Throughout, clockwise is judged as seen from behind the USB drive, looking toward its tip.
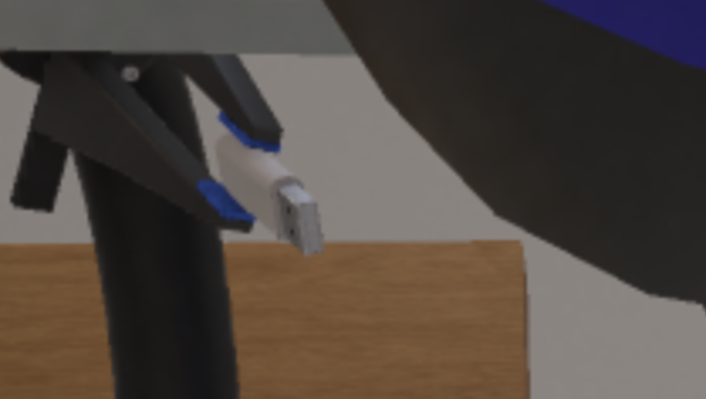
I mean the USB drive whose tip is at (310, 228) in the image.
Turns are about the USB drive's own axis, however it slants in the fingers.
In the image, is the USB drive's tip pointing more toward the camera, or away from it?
toward
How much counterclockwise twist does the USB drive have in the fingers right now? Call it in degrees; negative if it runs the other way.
-24.2
